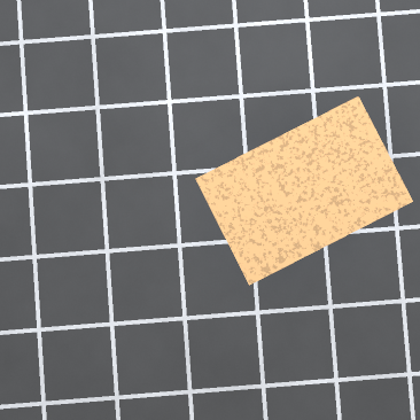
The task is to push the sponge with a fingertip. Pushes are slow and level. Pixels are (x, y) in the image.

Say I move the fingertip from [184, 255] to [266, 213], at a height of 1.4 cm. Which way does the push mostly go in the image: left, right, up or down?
right

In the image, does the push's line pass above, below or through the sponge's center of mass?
Through it

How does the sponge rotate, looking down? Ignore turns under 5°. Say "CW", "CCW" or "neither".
neither
